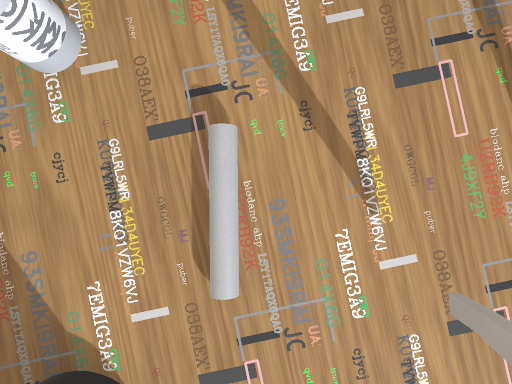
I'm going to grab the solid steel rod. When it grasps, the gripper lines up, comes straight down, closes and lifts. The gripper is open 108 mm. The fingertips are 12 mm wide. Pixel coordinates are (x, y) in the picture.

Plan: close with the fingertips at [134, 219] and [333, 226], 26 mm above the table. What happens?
The fingers miss it, and close on air.
